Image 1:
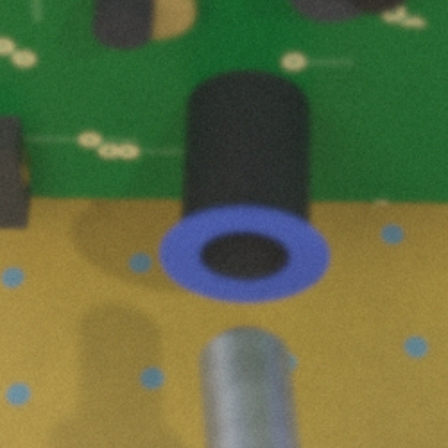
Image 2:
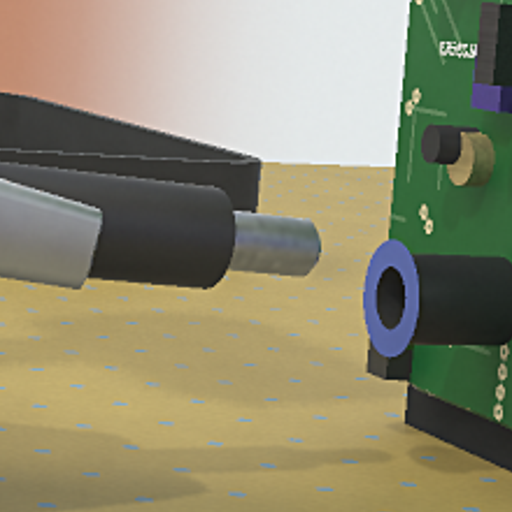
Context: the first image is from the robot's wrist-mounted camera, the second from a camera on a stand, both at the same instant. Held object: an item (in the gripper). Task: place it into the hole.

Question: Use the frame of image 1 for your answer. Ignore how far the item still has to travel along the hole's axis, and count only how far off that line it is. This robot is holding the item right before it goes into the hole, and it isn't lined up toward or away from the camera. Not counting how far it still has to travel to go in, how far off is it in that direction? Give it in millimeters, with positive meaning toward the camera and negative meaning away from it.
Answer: +4.5 mm
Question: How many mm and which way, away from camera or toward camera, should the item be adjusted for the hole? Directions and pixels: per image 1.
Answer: 4.5 mm away from the camera.
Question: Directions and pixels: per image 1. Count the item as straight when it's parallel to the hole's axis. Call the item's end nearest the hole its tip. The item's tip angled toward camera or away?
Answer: away
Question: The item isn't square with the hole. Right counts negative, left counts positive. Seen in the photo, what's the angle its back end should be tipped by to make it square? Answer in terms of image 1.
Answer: 6°
